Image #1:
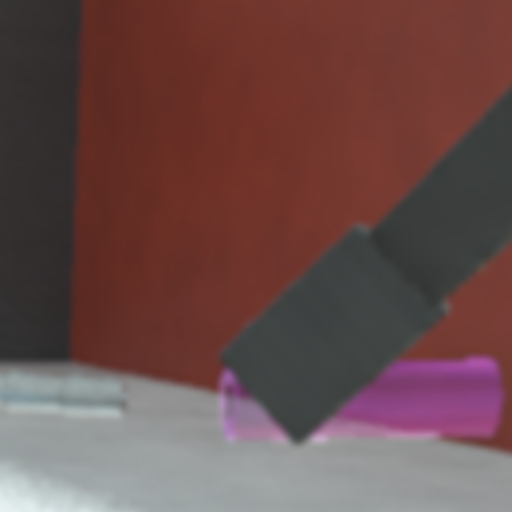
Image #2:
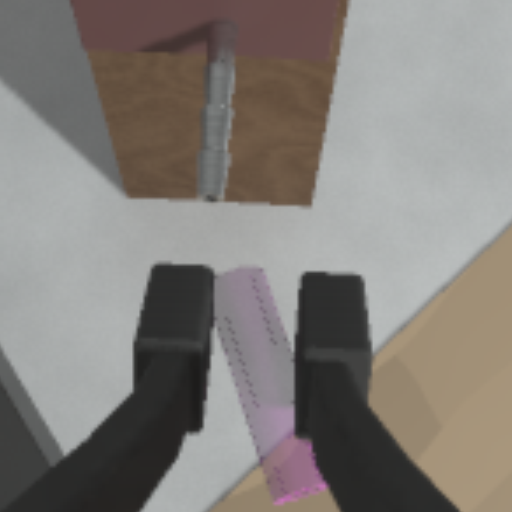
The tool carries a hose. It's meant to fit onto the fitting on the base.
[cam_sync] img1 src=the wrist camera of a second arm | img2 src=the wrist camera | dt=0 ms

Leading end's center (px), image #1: [228, 402]
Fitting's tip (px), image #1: [123, 398]
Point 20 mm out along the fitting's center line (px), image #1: [293, 409]
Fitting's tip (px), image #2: [210, 198]
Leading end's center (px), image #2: [233, 278]
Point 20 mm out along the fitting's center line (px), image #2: [201, 333]
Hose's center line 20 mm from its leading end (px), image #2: [277, 411]
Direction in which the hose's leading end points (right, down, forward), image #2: [-0.30, -0.93, 0.19]
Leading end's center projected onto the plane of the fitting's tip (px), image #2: [238, 200]
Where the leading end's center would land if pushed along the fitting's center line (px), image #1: [130, 396]

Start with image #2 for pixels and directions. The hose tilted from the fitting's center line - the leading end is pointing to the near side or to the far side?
Far side

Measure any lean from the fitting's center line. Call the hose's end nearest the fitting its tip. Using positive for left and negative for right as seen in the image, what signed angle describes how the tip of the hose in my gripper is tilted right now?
21°

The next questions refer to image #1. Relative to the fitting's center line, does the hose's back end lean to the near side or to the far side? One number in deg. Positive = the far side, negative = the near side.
21

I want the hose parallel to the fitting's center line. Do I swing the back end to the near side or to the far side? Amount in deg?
21 deg to the near side
